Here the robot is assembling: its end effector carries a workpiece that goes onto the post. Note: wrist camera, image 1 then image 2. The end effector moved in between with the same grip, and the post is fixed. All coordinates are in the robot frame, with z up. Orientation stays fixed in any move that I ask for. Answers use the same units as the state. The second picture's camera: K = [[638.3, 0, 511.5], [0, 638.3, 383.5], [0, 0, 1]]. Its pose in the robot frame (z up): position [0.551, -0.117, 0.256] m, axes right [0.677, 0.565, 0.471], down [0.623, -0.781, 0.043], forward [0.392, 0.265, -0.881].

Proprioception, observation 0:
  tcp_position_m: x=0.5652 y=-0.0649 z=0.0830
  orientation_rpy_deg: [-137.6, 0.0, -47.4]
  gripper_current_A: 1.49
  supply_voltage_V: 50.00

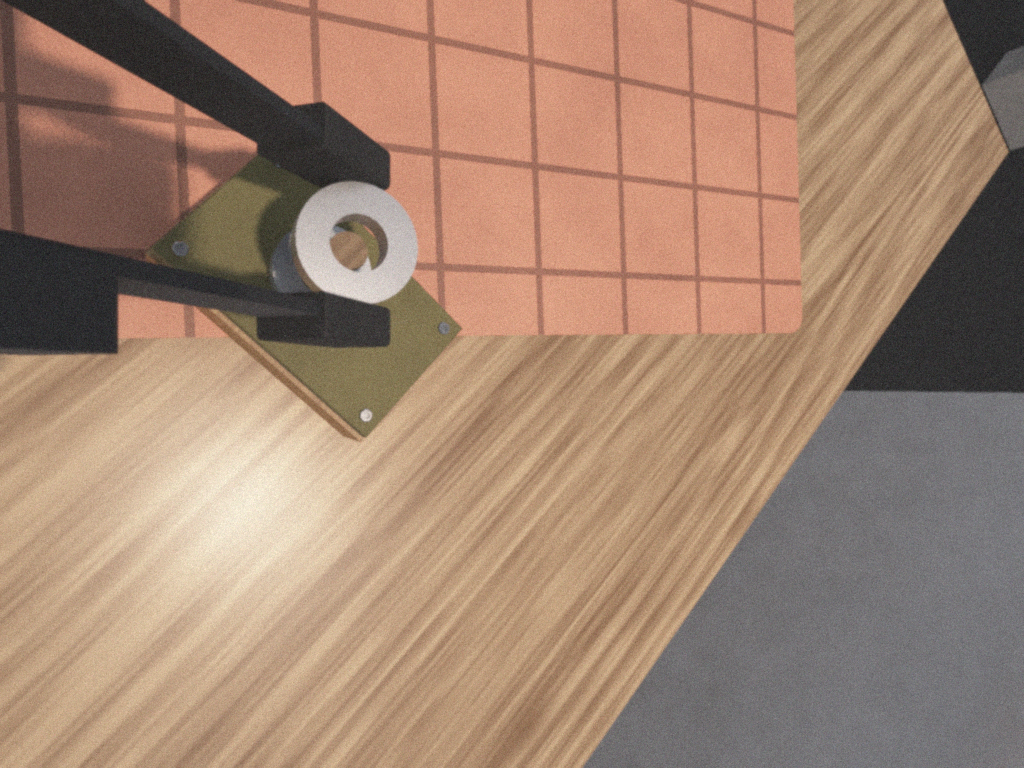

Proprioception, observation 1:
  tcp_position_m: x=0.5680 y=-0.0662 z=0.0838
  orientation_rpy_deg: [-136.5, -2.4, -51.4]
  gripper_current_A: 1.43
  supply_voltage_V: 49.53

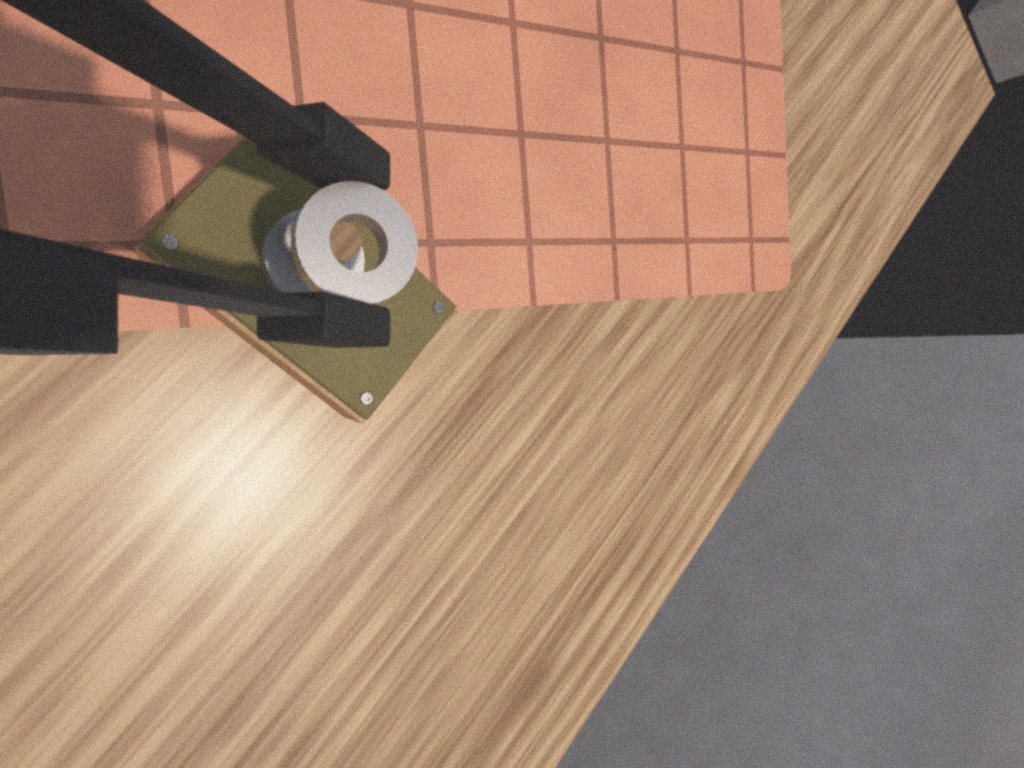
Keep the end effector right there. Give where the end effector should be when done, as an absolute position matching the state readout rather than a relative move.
x=0.5680 y=-0.0662 z=0.0838
